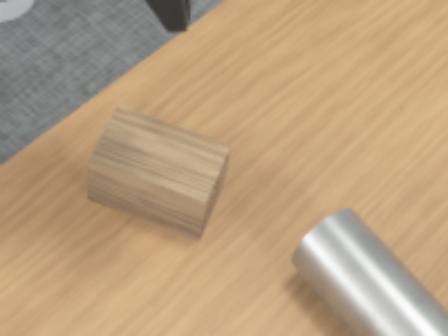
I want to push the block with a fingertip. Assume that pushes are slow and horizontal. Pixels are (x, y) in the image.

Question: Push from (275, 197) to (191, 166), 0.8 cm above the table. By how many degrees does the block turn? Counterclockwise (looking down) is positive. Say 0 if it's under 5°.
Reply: 21
